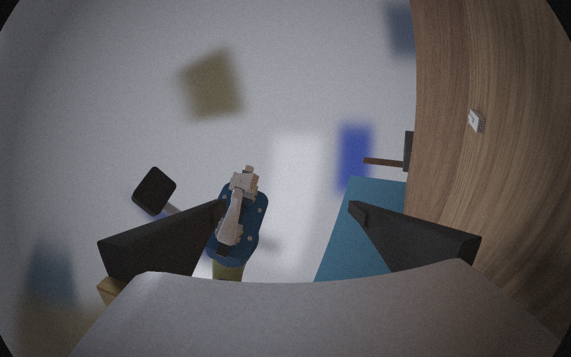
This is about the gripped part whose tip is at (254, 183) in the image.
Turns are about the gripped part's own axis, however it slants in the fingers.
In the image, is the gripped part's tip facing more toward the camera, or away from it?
Toward

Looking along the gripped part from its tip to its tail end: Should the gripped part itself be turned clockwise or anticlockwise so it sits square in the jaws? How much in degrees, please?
Clockwise, 18°

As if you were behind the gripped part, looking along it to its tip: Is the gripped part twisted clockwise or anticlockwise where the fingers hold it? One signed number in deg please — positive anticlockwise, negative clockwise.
-18

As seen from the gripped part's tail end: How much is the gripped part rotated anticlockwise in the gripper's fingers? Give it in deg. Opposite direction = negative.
-18
